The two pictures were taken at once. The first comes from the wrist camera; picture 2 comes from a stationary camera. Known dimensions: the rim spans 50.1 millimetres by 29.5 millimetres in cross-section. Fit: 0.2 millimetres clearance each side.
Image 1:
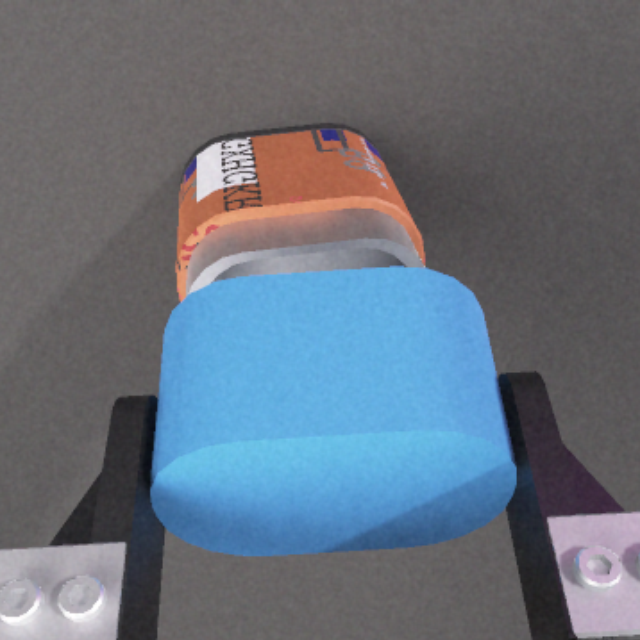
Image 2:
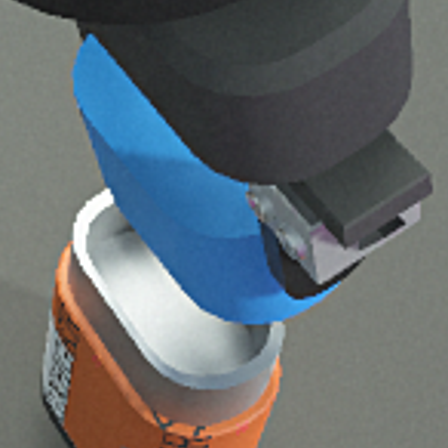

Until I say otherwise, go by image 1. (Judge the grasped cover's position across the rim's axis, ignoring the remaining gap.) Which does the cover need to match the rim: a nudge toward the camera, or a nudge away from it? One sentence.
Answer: It needs a nudge away from the camera.
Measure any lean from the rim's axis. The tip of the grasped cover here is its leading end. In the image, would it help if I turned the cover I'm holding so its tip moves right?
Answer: No
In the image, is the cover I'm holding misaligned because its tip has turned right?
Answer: Yes
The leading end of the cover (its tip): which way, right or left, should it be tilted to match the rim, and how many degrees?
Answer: Left, 7.0°
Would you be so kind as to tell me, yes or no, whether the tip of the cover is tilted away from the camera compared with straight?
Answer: No
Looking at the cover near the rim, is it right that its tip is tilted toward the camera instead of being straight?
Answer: Yes
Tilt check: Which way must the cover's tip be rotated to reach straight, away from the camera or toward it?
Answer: The tip must be rotated 14.9° away from the camera.
